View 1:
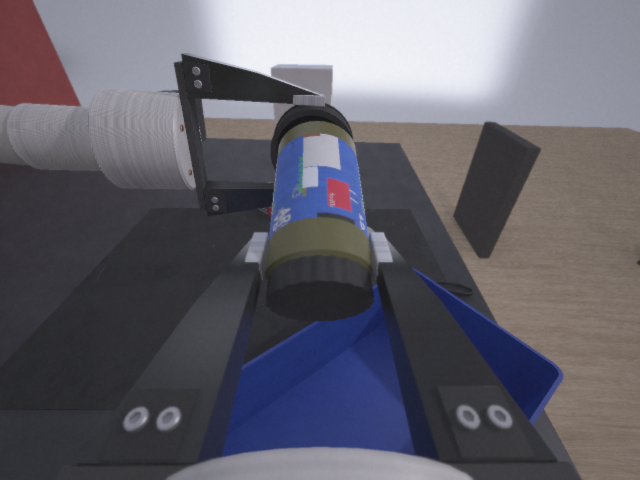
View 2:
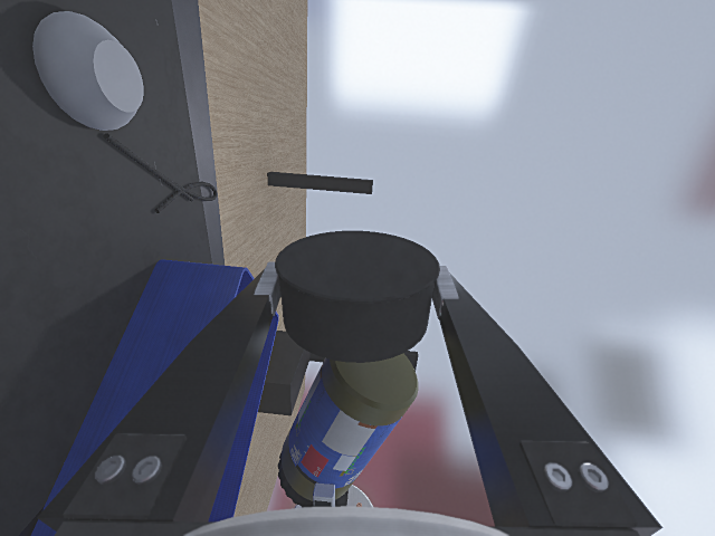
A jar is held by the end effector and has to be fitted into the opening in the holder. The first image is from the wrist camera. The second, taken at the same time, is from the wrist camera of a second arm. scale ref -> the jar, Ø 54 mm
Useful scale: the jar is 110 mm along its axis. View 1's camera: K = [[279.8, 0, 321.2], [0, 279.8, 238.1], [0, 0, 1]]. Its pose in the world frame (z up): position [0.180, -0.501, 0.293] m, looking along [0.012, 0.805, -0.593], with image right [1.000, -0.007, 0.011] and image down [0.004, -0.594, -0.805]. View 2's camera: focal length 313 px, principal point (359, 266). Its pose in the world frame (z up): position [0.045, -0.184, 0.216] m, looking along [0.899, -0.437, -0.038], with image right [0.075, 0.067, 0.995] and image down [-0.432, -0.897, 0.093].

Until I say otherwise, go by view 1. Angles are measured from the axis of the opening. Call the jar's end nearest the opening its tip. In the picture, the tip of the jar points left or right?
left
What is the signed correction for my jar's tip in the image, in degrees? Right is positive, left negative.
2°
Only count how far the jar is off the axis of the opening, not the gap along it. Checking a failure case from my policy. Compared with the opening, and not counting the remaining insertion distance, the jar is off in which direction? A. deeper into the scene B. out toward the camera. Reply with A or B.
B
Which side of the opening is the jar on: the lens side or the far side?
the lens side
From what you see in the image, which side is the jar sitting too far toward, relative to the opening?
The right
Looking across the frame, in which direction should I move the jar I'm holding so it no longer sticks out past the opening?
To the left.
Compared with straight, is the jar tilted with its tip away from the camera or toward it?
It's tilted with its tip toward the camera.
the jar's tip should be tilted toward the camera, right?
no
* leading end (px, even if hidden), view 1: (317, 154)
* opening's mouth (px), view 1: (312, 155)
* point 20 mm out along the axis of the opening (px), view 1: (312, 163)
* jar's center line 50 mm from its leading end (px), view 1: (318, 208)
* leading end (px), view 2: (376, 364)
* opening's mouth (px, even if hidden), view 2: (356, 312)
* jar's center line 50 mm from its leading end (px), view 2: (343, 417)
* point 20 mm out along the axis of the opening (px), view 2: (354, 344)
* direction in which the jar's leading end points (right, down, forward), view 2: [0.38, -0.81, -0.44]
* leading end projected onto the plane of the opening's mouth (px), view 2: (380, 309)
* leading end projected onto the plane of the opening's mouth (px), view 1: (317, 140)
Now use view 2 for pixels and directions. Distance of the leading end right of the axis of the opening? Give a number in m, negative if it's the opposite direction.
0.0121
